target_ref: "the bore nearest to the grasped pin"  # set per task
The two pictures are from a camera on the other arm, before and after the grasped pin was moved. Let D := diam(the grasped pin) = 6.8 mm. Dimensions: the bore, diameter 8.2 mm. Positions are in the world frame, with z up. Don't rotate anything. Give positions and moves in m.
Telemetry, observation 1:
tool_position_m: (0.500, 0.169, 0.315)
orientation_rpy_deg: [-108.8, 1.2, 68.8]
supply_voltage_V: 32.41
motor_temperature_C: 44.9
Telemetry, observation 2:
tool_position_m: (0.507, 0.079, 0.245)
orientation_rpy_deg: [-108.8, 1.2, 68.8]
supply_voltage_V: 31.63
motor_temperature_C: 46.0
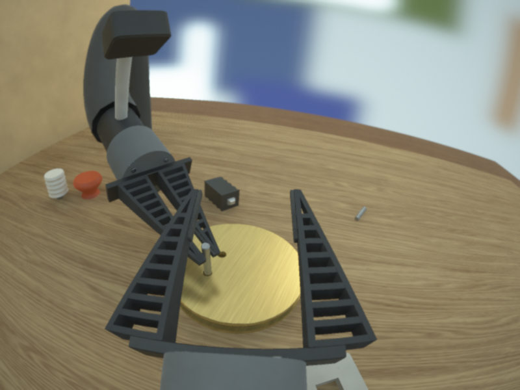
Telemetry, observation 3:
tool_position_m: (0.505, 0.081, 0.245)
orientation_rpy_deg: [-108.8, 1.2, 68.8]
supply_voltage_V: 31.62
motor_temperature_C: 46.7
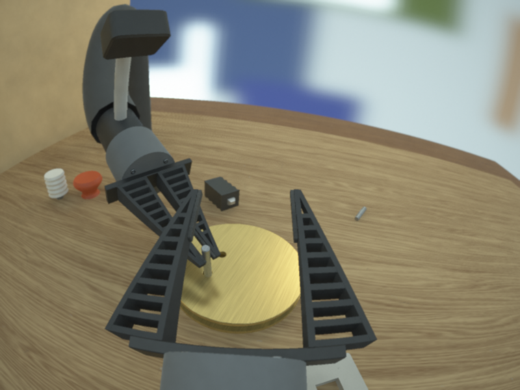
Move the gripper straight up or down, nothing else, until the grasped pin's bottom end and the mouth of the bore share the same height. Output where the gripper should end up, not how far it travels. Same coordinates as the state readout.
(0.505, 0.081, 0.243)
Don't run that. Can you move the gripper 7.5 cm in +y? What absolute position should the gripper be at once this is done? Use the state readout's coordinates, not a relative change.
(0.505, 0.156, 0.245)
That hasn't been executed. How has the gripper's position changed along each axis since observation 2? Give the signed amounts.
(-0.002, 0.002, 0.000)
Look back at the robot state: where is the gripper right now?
(0.505, 0.081, 0.245)
